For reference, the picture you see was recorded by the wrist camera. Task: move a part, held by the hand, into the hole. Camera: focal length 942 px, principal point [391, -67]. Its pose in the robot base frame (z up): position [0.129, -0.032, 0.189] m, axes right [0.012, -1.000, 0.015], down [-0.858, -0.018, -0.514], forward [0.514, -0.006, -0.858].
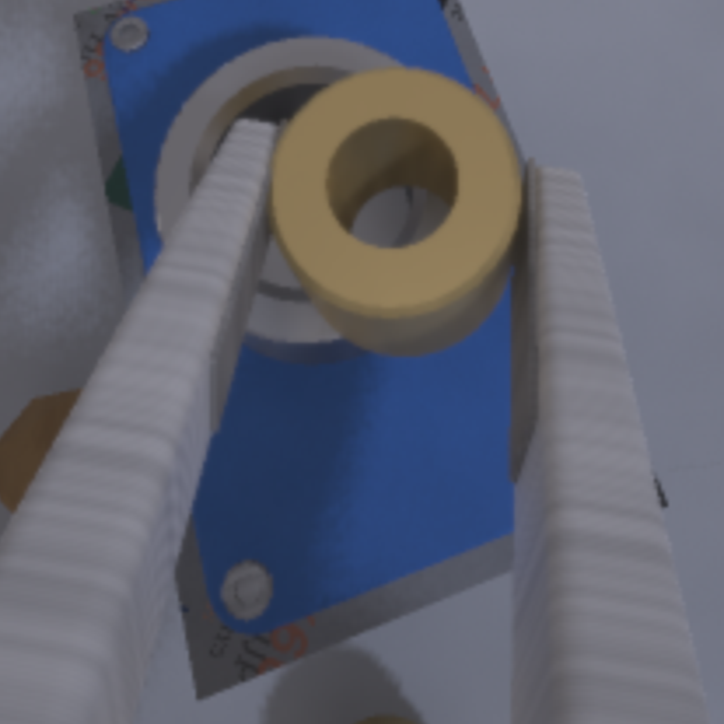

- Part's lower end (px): [405, 241]
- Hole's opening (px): [309, 176]
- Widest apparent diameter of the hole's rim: 213 px
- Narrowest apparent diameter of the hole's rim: 204 px
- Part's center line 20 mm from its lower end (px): [394, 192]
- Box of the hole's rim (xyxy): [204, 78, 413, 285]
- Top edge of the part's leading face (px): [404, 138]
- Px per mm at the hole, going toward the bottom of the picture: 7.1
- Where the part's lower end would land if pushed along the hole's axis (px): [404, 247]

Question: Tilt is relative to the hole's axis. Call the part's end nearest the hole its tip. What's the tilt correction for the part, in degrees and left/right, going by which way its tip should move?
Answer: 5° left

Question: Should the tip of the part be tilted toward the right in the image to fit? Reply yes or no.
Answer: no

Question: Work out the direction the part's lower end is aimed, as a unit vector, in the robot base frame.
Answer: [-0.04, -0.09, -1.00]

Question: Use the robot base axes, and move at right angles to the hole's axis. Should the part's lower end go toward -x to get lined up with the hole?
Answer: No

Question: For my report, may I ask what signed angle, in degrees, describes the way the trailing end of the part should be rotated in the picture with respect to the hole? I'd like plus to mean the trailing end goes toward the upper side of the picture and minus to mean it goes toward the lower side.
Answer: -2°

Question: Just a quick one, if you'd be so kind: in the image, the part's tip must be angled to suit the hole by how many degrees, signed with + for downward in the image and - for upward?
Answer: -2°

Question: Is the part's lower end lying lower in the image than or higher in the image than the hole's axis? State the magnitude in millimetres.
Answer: Lower, 9.7 mm

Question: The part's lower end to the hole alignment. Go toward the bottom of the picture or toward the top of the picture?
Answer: Up

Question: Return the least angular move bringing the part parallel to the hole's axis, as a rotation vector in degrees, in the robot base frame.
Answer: [5, -2, 0]

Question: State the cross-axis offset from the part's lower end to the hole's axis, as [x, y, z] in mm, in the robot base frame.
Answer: [9.5, 13.5, 0.0]

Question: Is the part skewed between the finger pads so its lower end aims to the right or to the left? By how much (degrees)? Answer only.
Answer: Right, 7 deg

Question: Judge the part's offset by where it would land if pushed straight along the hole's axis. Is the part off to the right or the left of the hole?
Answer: It's off to the right.

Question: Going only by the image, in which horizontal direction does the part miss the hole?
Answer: Rightward
